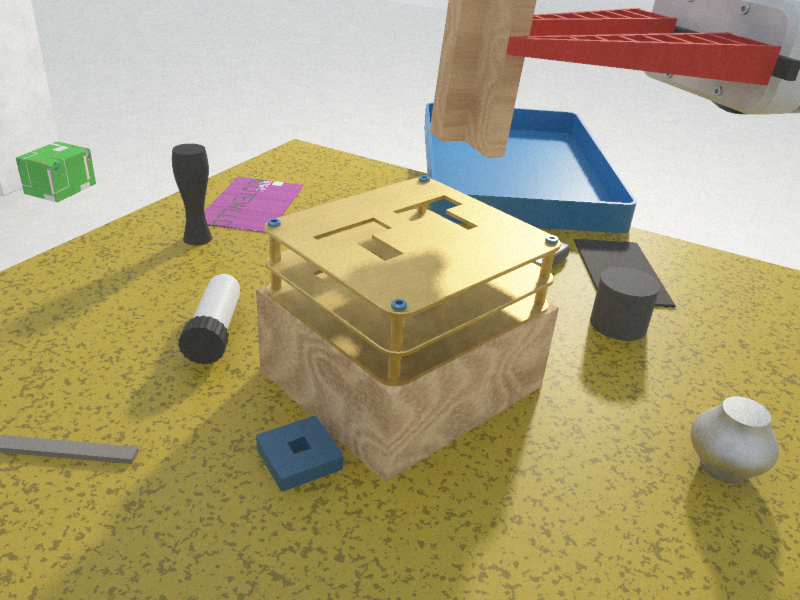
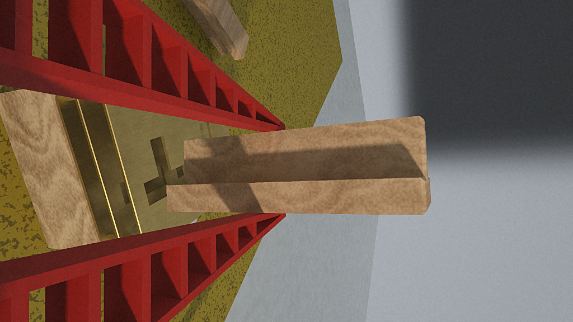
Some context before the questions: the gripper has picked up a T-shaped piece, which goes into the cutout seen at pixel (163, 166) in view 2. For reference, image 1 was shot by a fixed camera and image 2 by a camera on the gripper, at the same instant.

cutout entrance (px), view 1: (444, 215)
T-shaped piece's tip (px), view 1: (476, 145)
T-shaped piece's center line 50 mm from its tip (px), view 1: (497, 31)
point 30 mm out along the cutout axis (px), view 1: (450, 154)
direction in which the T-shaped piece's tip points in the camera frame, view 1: [-0.12, 0.84, 0.53]
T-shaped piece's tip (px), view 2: (189, 174)
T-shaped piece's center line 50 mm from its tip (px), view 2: (278, 170)
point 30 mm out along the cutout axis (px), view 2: (206, 165)
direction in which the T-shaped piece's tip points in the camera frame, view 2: [-0.90, 0.05, 0.43]
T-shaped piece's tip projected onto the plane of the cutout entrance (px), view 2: (142, 175)
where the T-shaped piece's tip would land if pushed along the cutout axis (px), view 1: (468, 207)
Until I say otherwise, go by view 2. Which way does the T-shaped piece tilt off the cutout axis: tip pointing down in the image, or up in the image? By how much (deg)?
down, 1°
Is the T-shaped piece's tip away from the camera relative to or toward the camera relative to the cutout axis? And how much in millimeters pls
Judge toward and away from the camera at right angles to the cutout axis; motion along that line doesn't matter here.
toward, 16 mm
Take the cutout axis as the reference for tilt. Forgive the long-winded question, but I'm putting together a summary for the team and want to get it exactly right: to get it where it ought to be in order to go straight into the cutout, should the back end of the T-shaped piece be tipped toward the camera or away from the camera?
Away
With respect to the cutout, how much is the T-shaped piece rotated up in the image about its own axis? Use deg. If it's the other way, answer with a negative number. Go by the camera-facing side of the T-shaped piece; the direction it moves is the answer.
+18
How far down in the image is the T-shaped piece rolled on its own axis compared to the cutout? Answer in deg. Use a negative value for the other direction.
-18
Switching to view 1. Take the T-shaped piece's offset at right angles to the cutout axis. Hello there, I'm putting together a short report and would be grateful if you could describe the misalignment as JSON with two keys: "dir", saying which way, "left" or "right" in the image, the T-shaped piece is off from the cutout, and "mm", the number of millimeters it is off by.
{"dir": "right", "mm": 11}
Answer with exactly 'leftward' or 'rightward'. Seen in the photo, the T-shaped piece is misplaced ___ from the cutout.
rightward
